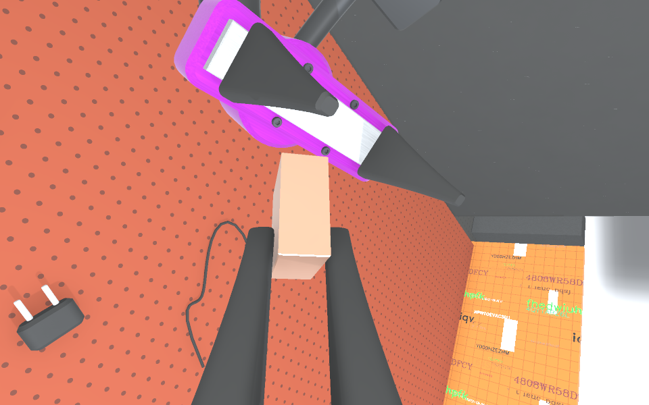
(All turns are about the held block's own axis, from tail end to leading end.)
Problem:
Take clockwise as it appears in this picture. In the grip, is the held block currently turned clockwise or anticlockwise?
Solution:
clockwise
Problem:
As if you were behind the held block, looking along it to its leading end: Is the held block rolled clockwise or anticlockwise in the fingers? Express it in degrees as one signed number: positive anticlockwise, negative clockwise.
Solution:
-8
